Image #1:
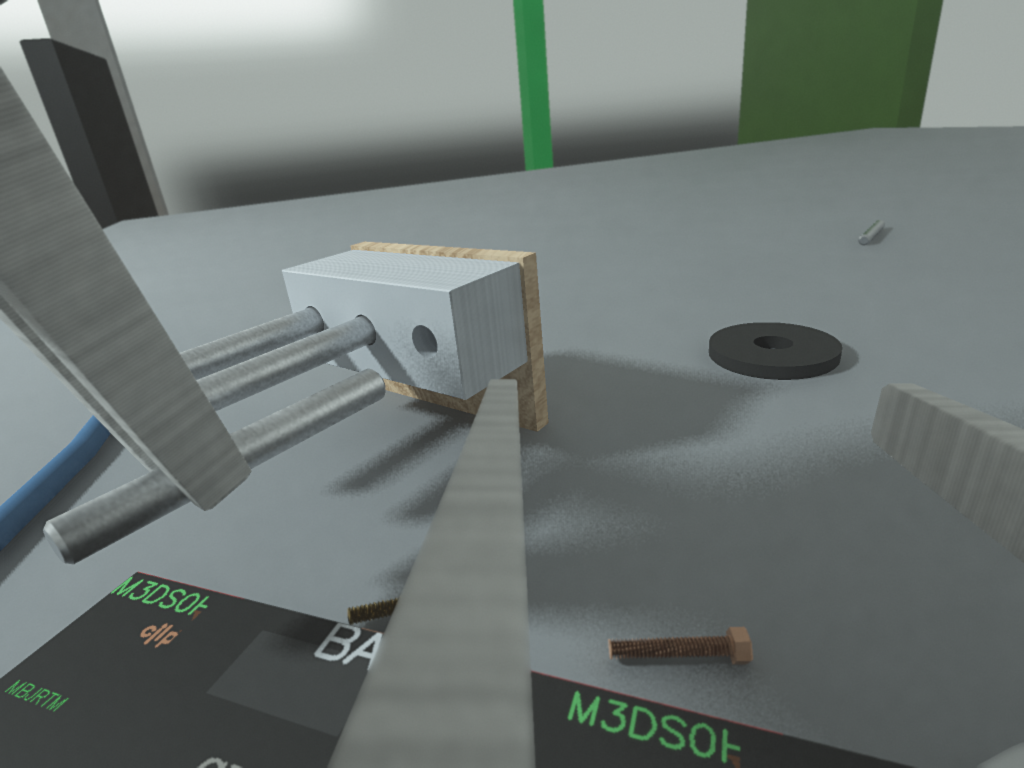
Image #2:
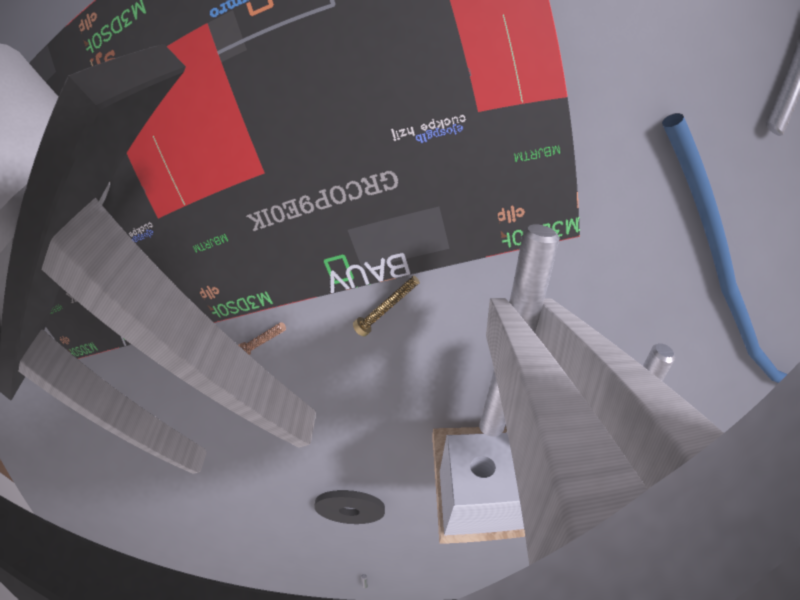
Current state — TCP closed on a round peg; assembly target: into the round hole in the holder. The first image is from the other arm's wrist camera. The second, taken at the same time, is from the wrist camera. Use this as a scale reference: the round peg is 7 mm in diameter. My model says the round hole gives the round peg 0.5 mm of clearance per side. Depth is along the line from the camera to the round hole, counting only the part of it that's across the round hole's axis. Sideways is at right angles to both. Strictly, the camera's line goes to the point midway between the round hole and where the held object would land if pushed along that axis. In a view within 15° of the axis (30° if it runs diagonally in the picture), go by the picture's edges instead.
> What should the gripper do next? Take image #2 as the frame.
Move the round peg 1.4 mm right and 3.6 mm towards the camera. Then slide it straight in.
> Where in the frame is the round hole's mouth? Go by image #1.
(424, 341)
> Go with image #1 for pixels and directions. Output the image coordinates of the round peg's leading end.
(376, 382)
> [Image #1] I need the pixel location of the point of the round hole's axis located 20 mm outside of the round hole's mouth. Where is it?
(355, 374)
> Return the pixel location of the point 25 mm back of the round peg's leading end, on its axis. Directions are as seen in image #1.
(271, 436)
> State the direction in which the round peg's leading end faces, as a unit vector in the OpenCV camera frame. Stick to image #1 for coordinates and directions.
[0.59, -0.38, 0.71]
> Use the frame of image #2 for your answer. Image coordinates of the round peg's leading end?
(491, 427)
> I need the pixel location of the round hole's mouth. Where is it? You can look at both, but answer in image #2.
(483, 466)
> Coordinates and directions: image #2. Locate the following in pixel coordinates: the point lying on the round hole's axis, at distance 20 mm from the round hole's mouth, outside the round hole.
(496, 428)
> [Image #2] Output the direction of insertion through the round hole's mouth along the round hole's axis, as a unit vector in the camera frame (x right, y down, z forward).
[-0.01, 0.82, 0.58]
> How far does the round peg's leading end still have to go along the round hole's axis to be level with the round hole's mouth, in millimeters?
15.1 mm
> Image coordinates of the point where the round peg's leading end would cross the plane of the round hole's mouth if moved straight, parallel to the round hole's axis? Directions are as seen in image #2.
(481, 456)
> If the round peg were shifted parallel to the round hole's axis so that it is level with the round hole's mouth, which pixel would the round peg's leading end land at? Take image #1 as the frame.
(426, 357)
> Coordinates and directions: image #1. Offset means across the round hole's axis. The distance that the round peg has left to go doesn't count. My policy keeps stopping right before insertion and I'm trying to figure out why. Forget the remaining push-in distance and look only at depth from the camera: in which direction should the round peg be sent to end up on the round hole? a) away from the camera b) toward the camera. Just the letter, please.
b
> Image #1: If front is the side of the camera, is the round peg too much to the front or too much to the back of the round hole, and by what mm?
Too much to the back, 1.9 mm.
